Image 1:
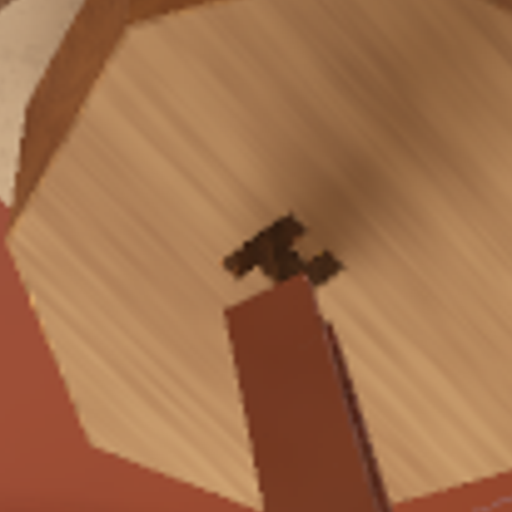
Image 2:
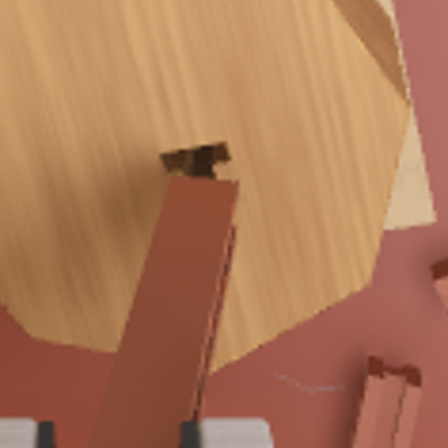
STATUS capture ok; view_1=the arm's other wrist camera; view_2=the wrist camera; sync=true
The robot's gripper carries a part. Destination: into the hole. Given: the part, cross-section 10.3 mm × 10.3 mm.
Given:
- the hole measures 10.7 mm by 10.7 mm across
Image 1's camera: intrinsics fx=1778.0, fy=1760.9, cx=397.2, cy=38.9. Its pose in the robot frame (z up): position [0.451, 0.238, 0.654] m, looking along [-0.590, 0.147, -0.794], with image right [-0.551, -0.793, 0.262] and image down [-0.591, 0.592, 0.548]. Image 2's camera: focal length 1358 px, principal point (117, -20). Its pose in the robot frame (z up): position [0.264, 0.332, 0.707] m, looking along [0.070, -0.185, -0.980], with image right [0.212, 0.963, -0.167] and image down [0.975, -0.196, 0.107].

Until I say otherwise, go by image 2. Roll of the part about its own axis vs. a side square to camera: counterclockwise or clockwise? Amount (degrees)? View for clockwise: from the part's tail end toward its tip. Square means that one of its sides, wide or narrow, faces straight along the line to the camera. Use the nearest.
counterclockwise, 11°

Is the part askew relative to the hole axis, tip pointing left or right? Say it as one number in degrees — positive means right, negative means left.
4

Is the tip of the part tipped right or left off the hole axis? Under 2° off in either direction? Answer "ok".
right

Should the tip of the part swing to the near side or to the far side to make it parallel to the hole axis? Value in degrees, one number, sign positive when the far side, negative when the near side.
2

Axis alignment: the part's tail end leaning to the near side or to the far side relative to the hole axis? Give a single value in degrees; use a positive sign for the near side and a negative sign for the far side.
-2

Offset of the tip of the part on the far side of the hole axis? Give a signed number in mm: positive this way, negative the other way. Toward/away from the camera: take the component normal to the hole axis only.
-0.9

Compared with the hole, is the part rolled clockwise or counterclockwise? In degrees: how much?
clockwise, 14°

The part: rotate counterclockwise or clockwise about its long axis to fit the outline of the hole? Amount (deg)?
counterclockwise, 14°
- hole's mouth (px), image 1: (282, 266)
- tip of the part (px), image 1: (282, 324)
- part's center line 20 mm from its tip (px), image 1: (305, 416)
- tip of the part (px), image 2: (204, 208)
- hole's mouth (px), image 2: (200, 178)
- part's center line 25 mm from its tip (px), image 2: (181, 301)
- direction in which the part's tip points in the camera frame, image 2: [0.19, -0.35, 0.92]
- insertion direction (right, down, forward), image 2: [0.11, -0.33, 0.94]
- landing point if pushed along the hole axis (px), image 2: (208, 174)
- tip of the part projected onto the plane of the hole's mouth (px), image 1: (276, 275)
